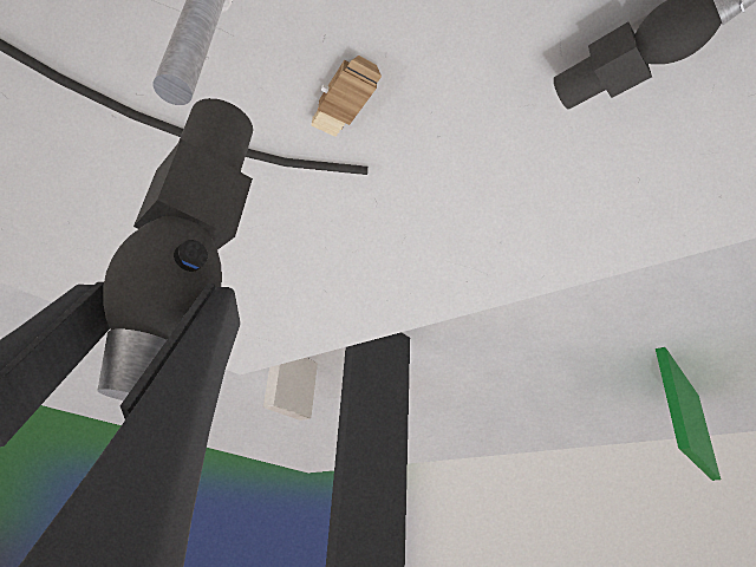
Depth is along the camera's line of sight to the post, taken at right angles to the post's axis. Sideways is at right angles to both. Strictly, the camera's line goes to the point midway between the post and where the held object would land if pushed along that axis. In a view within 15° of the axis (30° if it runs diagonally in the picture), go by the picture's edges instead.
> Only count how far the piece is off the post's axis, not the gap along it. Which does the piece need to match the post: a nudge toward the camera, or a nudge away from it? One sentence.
It needs a nudge toward the camera.

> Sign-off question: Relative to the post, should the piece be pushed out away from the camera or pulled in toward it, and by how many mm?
In toward the camera, 1.4 mm

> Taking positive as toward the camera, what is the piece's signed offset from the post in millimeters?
-1.4 mm

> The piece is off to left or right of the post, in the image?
Right

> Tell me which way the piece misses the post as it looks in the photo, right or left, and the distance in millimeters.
Right, 14.4 millimeters

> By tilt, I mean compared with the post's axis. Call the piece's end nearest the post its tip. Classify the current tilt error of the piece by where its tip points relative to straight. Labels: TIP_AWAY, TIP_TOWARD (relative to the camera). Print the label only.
TIP_TOWARD

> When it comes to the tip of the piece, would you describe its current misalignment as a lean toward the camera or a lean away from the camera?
Toward

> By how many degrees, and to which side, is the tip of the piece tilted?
2° to the right

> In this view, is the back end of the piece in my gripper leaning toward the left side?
Yes

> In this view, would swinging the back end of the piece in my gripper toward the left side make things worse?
Yes
